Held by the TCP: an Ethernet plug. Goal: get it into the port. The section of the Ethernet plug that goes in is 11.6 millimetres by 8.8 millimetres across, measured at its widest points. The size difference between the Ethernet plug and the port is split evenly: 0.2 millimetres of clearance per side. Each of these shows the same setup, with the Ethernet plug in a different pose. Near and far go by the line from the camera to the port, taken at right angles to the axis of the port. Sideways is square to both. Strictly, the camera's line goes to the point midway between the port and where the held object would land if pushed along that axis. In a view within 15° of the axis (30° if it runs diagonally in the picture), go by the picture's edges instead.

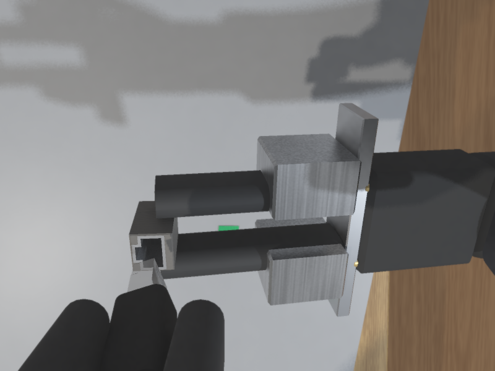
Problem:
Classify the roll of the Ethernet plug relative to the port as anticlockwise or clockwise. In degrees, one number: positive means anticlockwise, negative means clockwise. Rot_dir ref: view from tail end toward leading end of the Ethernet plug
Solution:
+16.0
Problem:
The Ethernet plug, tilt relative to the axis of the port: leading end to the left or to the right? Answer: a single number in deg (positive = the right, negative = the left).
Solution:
-2.1
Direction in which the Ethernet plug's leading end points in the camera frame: [-0.14, -0.39, 0.91]

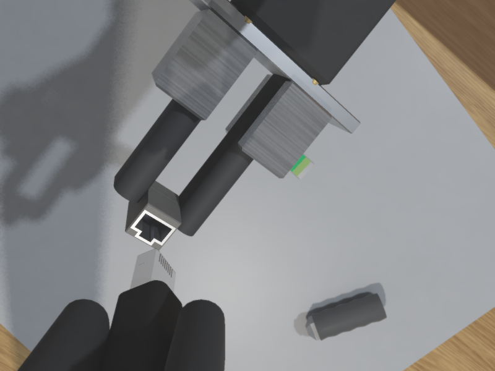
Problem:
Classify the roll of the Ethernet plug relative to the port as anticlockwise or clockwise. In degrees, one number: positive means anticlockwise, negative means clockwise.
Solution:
-24.2
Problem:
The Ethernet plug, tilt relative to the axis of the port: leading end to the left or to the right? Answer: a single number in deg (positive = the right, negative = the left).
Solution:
+6.7
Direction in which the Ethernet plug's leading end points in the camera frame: [-0.07, -0.53, 0.85]

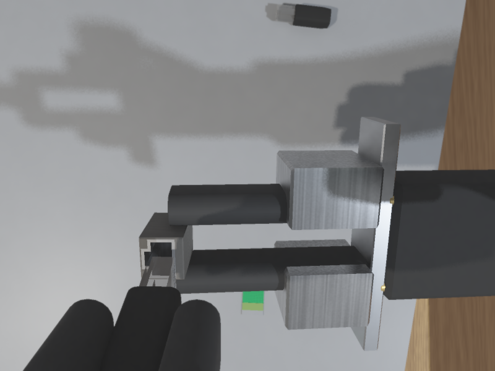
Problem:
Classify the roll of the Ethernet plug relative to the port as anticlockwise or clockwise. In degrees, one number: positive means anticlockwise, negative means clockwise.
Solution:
0.0
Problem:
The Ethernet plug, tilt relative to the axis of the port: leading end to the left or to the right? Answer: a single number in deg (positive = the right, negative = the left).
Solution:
-4.1
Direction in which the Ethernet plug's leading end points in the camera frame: [-0.01, -0.43, 0.90]

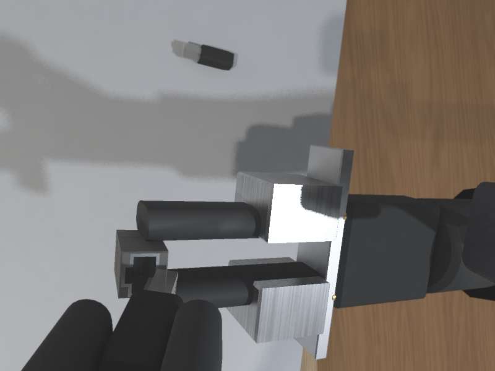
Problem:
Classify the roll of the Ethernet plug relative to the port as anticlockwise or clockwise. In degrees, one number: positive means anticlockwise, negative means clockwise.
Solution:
-2.4
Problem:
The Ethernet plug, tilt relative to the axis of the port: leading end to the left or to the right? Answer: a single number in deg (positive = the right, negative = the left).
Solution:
+20.1
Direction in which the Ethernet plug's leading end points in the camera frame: [-0.01, -0.26, 0.97]

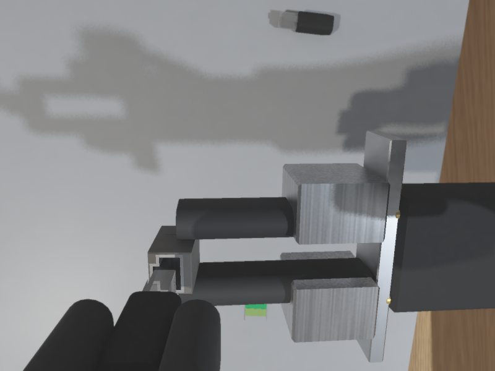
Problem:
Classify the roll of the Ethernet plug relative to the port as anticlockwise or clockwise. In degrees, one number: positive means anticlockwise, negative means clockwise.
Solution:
0.0
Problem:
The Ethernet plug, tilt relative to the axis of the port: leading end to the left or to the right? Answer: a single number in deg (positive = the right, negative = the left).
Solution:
0.0
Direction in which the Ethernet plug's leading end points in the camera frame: [-0.01, -0.26, 0.97]

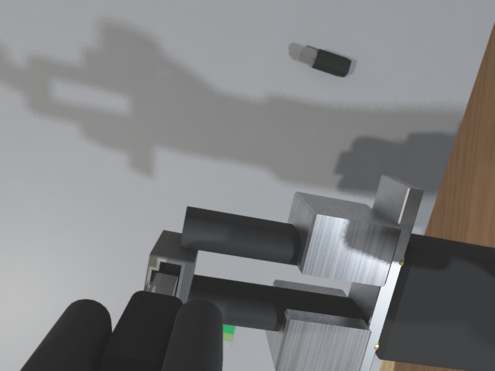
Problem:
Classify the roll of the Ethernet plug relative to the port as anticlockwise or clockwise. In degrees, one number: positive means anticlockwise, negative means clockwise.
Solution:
-0.2
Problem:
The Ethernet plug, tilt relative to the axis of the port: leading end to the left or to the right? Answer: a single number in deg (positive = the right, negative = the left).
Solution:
0.0
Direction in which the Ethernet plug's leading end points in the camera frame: [-0.02, -0.21, 0.98]

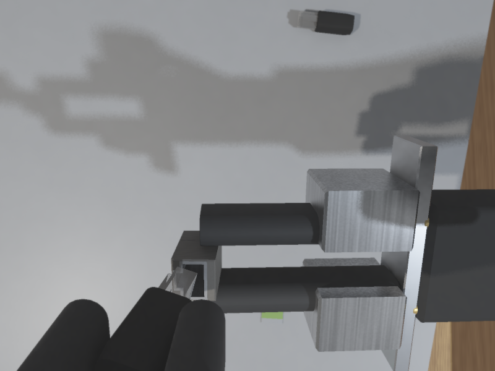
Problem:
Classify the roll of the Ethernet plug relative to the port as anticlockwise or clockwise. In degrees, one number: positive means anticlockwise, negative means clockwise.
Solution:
-15.4
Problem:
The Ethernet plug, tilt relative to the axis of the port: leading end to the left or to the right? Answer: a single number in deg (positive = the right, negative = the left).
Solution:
+7.1
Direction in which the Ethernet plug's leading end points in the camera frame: [0.16, -0.28, 0.95]

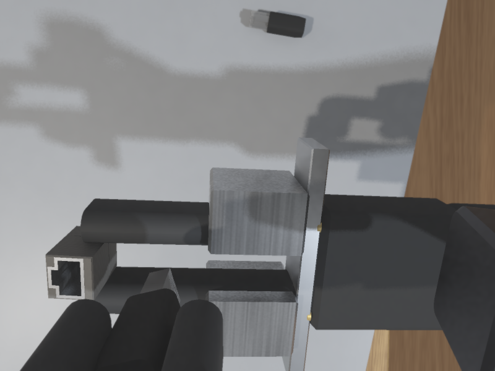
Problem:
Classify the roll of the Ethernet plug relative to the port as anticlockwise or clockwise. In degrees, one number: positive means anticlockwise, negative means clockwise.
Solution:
+17.6
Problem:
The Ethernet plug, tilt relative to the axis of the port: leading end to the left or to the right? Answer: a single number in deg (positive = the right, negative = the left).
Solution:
0.0
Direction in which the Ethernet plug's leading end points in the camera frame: [-0.01, -0.26, 0.97]
